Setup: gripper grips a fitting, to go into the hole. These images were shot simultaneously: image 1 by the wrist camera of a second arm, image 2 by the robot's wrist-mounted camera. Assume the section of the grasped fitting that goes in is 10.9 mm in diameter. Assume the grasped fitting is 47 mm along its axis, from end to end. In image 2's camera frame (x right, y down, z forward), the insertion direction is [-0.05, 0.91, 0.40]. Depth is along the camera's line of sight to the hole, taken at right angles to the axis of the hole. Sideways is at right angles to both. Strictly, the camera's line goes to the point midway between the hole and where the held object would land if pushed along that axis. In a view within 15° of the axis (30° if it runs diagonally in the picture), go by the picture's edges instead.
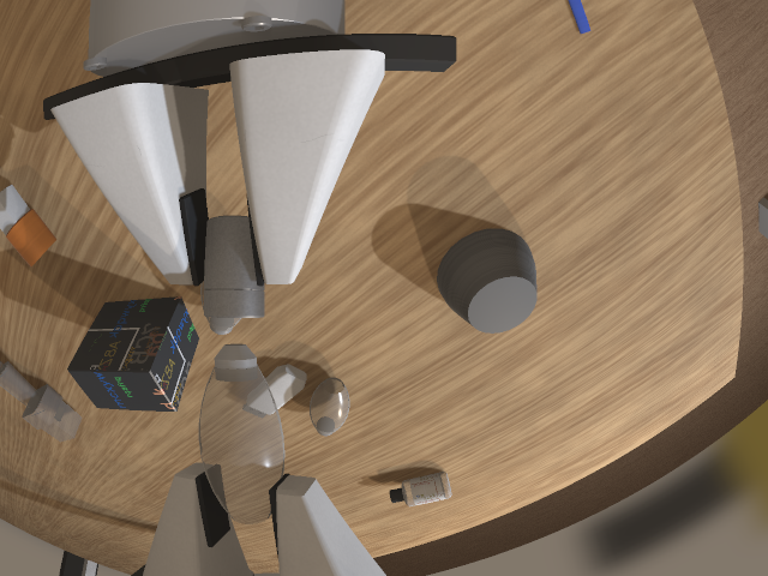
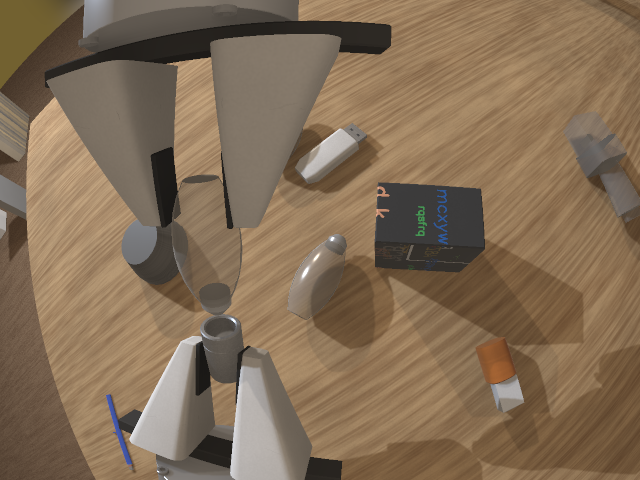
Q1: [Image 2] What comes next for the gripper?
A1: It's lined up and straight, so push it straight in.
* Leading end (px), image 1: [235, 344]
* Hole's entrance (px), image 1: [234, 317]
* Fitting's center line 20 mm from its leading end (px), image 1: [239, 422]
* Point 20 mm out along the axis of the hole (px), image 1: [236, 395]
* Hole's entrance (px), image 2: [220, 326]
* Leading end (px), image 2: [217, 310]
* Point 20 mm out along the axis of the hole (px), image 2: [213, 279]
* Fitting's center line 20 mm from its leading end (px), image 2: [209, 261]
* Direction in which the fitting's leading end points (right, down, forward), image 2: [-0.02, 0.91, 0.41]
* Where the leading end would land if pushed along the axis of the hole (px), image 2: [220, 325]
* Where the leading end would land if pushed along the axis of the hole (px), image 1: [234, 317]
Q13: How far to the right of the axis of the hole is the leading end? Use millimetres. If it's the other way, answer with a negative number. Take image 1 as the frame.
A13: 0.2
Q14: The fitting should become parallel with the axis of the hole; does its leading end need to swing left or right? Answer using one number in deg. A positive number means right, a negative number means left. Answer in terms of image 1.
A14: 1
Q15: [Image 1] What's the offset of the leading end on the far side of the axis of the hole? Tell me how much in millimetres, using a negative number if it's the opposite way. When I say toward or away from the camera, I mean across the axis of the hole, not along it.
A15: 0.0
